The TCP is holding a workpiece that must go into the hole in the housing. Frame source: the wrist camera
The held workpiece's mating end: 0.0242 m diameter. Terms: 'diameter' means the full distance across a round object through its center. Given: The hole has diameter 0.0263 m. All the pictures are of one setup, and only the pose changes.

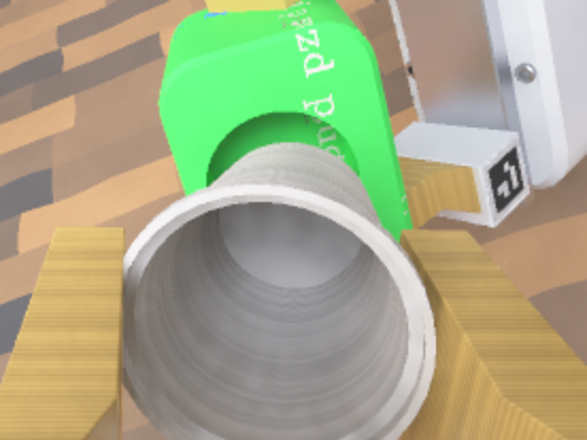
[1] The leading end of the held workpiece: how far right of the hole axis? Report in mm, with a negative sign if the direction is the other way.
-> 0
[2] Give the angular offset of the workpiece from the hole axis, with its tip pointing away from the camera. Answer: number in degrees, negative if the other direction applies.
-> 8.4
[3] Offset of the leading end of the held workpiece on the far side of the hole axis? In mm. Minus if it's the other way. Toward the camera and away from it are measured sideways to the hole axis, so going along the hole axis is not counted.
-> -1

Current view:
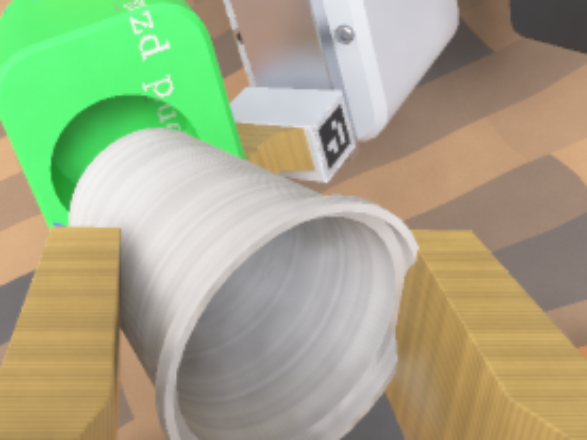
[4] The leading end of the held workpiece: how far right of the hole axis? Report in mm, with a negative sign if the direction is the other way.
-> 1
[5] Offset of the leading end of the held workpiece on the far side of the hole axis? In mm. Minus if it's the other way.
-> -3

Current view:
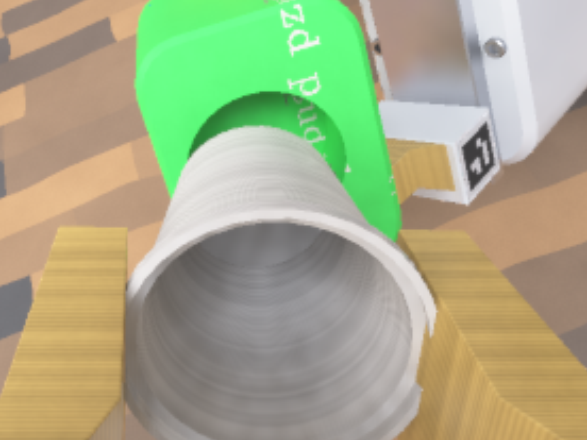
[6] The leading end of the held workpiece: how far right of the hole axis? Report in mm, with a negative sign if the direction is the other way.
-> -3
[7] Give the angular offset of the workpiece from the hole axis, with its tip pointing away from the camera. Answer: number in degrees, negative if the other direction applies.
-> 1.8

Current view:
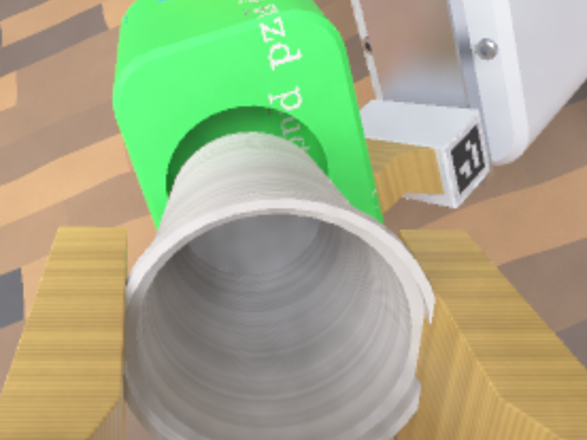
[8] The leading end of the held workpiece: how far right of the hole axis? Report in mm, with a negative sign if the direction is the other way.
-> -1
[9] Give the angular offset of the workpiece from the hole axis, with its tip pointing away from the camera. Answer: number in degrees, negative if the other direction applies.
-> 5.6
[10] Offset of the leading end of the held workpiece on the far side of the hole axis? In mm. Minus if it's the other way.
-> 0
